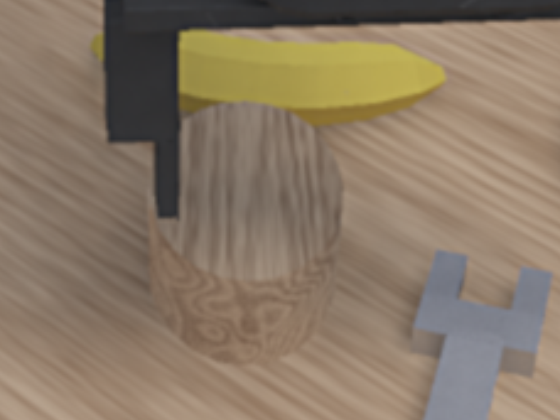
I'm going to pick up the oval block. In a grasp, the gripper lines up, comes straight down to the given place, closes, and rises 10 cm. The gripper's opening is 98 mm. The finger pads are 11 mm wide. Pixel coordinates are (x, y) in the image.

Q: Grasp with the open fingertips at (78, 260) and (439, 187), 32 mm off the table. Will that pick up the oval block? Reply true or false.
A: false
